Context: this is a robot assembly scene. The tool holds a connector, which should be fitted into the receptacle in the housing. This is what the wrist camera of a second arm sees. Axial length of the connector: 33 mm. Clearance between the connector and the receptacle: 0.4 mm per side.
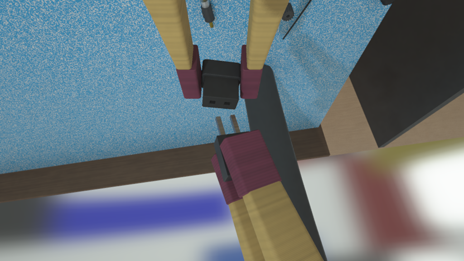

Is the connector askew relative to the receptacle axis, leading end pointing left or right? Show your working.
Leading end at (224, 116)
10 mm back along its center line: (230, 133)
If it were straight, that would be at (224, 134)
The difference has a component of 5.2 px right
At about 1.97 px/mm, that's 5.2 / 1.97 = 2.6 mm
Its tail end leans asin(2.6 / 10) = 15° that way, so its leading end points left
Answer: Left
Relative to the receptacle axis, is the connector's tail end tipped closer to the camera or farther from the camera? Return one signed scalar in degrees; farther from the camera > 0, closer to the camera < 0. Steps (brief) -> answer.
Leading end at (224, 116)
10 mm back along its center line: (230, 133)
If it were straight, that would be at (224, 134)
The difference has a component of 0.2 px closer to the camera
At about 0.83 px/mm, that's 0.2 / 0.83 = 0.2 mm
Its tail end leans asin(0.2 / 10) = 1° that way, so its leading end points farther from the camera
Answer: -1
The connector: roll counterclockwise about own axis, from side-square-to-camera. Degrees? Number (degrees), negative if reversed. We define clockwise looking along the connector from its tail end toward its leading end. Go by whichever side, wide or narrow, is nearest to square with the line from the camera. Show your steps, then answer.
Across its leading end, its midline runs from (215, 117) to (234, 115)
Square to the camera, that would run from (215, 119) to (234, 113)
So it's rolled about 20° clockwise
Answer: -20
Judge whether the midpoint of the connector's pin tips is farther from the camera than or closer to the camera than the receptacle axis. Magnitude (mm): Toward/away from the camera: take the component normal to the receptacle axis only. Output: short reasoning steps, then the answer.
Leading end at (224, 116), receptacle at (220, 103)
Gap along the axis ≈ 7.8 mm
Pushed straight in, it lands at (225, 104)
Its miss has a component of 0.5 px farther from the camera
Scale that way ≈ 0.99 px/mm
Offset = 0.5 / 0.99 = 0.5 mm
Answer: Farther, 0.5 mm
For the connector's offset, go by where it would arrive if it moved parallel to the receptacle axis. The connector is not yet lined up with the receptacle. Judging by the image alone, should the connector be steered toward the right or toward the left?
Toward the left
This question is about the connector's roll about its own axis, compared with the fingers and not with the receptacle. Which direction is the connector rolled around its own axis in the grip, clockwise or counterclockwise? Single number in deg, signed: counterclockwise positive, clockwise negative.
2
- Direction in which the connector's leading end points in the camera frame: [-0.26, -0.86, 0.44]
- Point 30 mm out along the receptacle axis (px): (219, 156)
